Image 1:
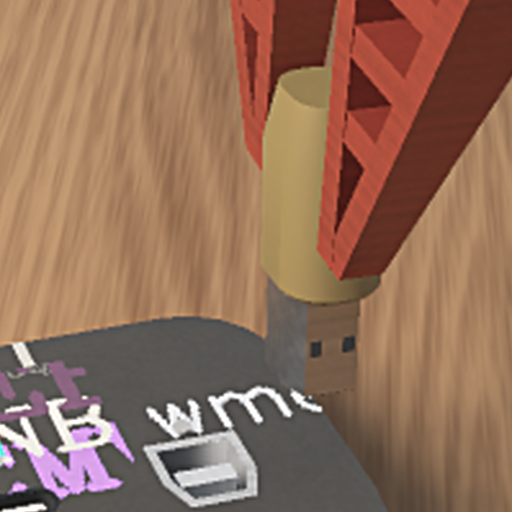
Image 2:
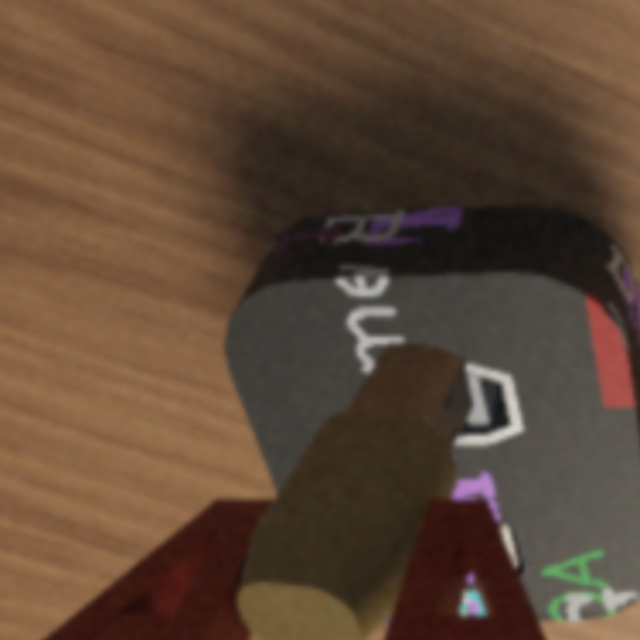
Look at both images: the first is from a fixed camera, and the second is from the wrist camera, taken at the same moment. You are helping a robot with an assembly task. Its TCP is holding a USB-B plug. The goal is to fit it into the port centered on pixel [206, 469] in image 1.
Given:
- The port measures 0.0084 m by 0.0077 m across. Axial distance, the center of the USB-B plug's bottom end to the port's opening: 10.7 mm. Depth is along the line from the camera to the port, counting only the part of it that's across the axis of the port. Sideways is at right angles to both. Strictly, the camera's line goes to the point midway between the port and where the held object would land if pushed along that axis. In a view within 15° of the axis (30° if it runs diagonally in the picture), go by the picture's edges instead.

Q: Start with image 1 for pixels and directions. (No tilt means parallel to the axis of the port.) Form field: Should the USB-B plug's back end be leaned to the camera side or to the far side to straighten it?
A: The back end should be leaned 7° to the camera side.
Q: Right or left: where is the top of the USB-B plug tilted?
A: left
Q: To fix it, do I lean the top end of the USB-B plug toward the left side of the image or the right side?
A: Right side
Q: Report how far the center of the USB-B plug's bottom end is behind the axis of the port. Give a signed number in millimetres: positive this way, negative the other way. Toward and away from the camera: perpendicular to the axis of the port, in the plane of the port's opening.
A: +5.1
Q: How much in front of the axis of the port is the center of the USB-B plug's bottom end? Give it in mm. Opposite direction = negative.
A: -5.1
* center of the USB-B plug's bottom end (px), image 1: (315, 375)
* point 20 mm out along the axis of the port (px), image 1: (223, 320)
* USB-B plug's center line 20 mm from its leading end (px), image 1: (321, 204)
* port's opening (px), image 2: (472, 404)
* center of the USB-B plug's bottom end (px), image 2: (434, 377)
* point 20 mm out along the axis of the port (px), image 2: (437, 526)
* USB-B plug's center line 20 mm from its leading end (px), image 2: (358, 513)
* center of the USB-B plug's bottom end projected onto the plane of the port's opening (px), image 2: (453, 317)
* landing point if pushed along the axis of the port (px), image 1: (303, 453)
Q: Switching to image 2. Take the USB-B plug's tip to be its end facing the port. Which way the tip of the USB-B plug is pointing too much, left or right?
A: It points too much to the right.
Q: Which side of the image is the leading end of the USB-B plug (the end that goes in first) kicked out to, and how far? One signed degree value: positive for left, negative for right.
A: -7°
